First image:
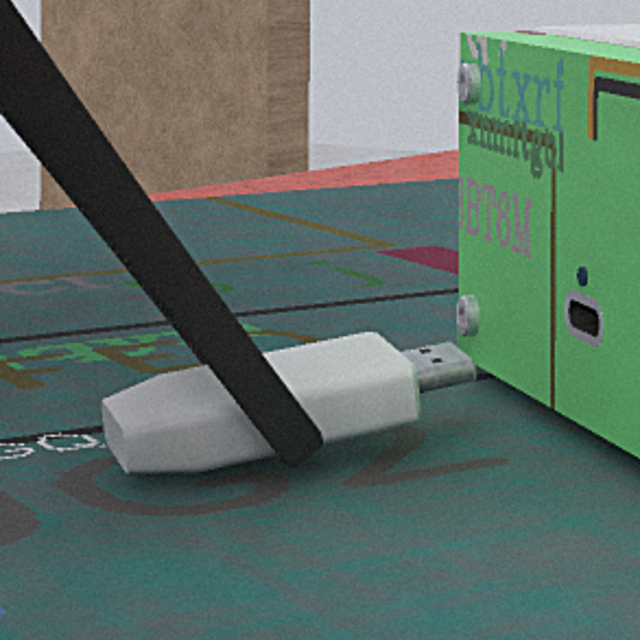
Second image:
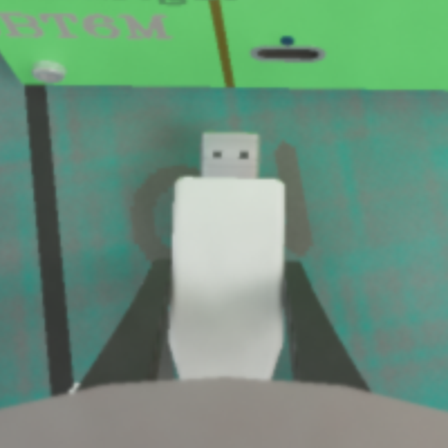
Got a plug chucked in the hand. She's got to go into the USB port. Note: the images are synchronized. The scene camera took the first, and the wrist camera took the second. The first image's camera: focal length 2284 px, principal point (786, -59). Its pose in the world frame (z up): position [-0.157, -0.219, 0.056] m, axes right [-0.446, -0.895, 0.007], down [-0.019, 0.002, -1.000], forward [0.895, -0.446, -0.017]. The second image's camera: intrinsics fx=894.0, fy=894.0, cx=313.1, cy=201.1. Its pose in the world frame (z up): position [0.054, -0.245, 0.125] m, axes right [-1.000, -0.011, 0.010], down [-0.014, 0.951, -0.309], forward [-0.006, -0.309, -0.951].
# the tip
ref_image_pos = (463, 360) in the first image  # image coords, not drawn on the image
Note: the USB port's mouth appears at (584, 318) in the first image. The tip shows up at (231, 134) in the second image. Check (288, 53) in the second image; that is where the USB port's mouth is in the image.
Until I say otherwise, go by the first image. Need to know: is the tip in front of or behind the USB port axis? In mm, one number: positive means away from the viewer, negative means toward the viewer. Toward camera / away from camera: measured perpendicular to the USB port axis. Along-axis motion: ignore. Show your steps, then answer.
The first image: tip at (463, 360), USB port at (584, 318)
The second image: tip at (231, 134), USB port at (288, 53)
Let g be the gap along the axis, d the offset away from the first image's camera, and s the offset downward in the first image
s ≈ 3.3 mm
In the first image it looks 12.5 mm out along the axis: 0.93 g + 0.36 d = 12.5
In the second image it looks -7.7 mm across the axis (right is positive): -0.97 d + 0.23 s = -7.7
Solving: g = 10.1 mm, d = 8.7 mm
Answer: 8.7
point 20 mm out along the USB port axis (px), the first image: (391, 333)
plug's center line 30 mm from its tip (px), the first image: (166, 424)
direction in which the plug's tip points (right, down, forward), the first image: [0.89, -0.12, 0.45]
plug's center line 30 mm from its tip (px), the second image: (226, 351)
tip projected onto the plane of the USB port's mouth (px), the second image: (233, 69)
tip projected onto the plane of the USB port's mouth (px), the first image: (556, 352)
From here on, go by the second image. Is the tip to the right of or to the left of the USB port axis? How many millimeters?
left, 7.5 mm
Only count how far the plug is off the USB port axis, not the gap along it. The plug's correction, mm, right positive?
7.5 mm
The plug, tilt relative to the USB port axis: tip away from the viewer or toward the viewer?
toward
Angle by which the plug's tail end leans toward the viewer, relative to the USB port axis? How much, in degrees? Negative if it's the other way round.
-7
